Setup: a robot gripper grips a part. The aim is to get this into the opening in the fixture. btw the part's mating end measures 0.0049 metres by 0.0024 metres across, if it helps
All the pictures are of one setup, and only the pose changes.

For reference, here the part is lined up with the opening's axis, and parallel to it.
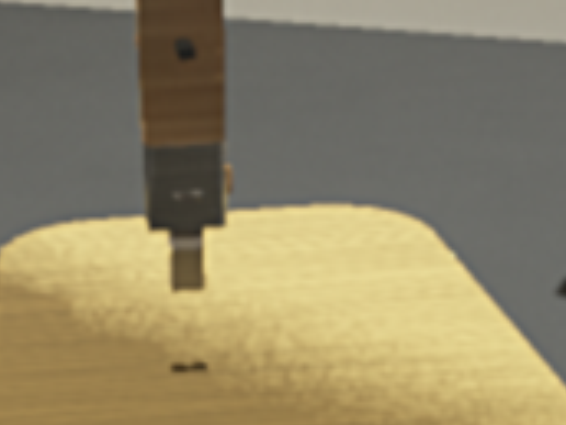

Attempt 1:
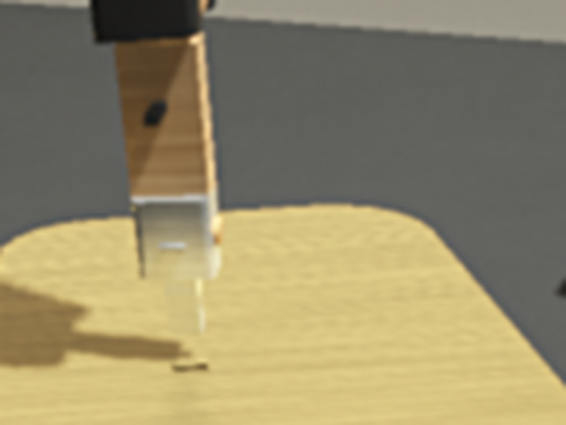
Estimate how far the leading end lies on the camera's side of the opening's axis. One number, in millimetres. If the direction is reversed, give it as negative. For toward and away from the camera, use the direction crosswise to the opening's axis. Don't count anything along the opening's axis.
-3.5
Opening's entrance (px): [189, 366]
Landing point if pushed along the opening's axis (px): [187, 356]
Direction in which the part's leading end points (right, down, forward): [0.12, 0.88, 0.46]
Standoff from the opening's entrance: 4.4 mm

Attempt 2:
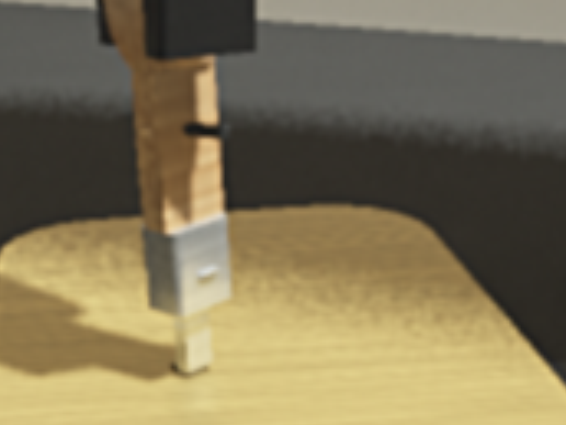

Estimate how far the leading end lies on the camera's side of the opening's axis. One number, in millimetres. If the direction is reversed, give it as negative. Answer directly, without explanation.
+2.0
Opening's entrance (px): [189, 366]
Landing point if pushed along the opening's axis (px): [194, 372]
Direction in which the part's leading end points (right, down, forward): [0.09, 0.93, 0.37]
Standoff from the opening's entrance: 1.0 mm

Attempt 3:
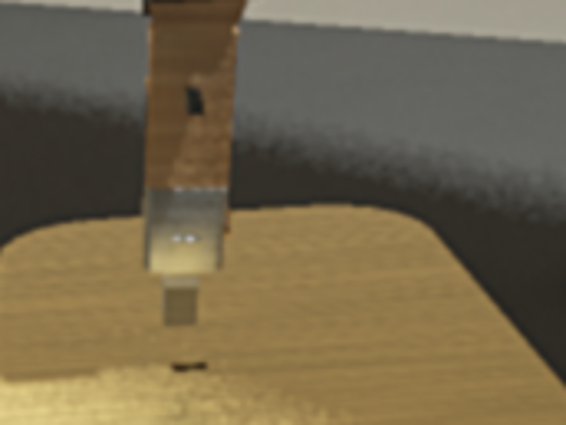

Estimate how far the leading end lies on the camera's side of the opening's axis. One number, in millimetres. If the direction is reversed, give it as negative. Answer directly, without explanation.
-0.9
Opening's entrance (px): [189, 366]
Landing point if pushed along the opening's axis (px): [180, 364]
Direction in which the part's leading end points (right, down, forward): [-0.01, 0.87, 0.49]
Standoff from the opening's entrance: 6.8 mm
